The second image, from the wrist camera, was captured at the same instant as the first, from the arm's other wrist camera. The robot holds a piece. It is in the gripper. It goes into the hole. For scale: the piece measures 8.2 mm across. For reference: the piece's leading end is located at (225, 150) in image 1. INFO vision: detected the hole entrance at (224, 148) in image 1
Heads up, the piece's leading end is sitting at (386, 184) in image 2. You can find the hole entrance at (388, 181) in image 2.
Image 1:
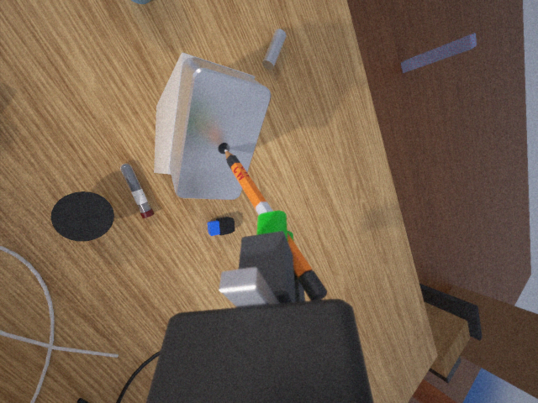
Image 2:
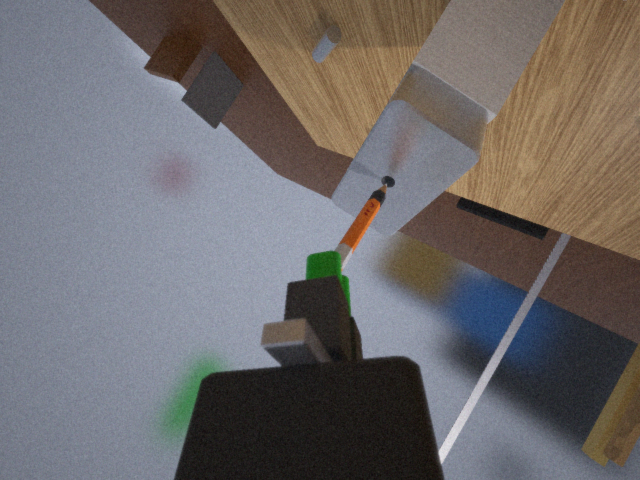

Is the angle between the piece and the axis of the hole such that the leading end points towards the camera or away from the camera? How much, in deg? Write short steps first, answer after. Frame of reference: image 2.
Leading end at (386, 184)
50 mm back along its center line: (354, 235)
If it were straight, that would be at (357, 244)
The difference has a component of 6.3 px towards the camera
At about 1.12 px/mm, that's 6.3 / 1.12 = 5.6 mm
Its rear end leans asin(5.6 / 50) = 6° that way, so its leading end points away from the camera
Final answer: away, 6 degrees
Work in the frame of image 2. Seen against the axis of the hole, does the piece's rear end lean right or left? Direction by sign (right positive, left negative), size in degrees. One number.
-4
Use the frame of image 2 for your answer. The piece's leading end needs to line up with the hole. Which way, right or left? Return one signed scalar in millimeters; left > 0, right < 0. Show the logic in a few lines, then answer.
Leading end at (386, 184), hole at (388, 181)
Gap along the axis ≈ 2.5 mm
Pushed straight in, it lands at (387, 181)
Its miss has a component of 0.3 px left
Scale that way ≈ 1.62 px/mm
Offset = 0.3 / 1.62 = 0.2 mm
Final answer: -0.2
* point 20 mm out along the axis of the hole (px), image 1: (232, 161)
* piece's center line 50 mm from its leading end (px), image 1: (253, 194)
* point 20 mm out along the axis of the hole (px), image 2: (377, 203)
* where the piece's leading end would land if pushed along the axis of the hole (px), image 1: (224, 148)
